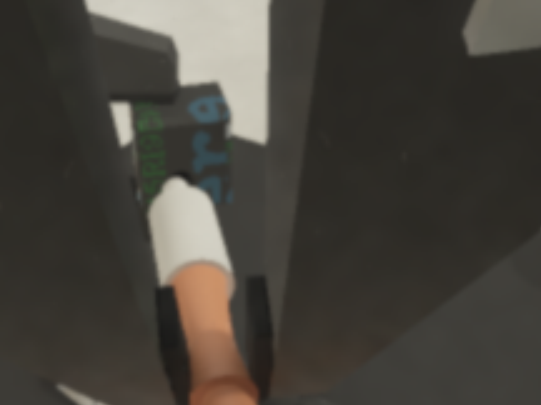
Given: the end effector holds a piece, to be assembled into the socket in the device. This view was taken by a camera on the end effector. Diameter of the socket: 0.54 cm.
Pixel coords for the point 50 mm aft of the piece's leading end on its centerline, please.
(216, 367)

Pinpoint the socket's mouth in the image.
(180, 182)

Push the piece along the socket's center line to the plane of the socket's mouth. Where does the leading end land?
(169, 167)

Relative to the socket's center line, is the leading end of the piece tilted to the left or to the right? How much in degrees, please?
0°

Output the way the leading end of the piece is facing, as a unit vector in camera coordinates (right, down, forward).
[-0.13, -0.66, 0.74]

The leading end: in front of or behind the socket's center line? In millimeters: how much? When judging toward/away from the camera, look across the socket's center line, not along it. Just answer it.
In front, 4.2 mm

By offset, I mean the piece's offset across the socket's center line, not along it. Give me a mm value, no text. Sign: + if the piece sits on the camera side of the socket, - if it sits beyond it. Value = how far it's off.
4.2

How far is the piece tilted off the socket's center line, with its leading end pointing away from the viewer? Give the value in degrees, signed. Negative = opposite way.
-1

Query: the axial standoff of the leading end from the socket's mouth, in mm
8.6 mm

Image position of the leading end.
(175, 188)
